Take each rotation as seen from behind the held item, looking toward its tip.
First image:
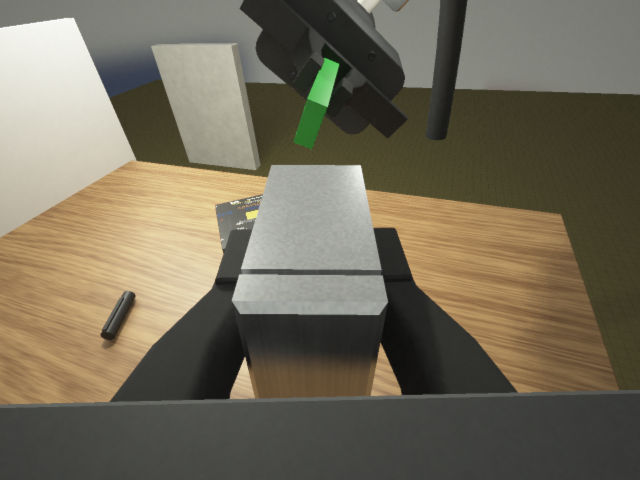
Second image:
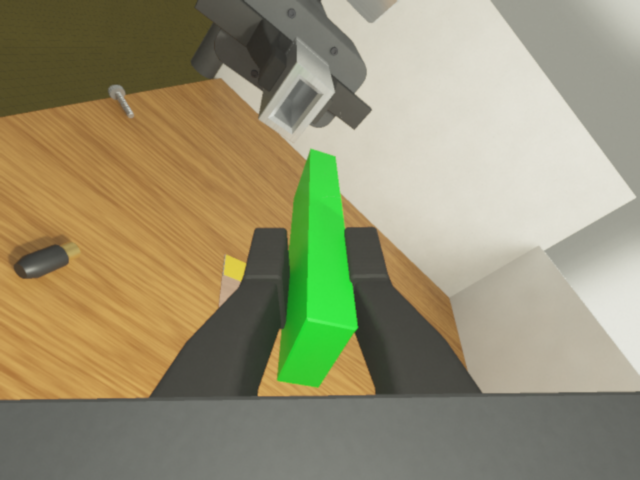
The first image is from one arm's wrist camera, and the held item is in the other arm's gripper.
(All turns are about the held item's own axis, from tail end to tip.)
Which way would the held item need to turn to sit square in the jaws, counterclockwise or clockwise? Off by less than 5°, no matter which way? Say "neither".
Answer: counterclockwise
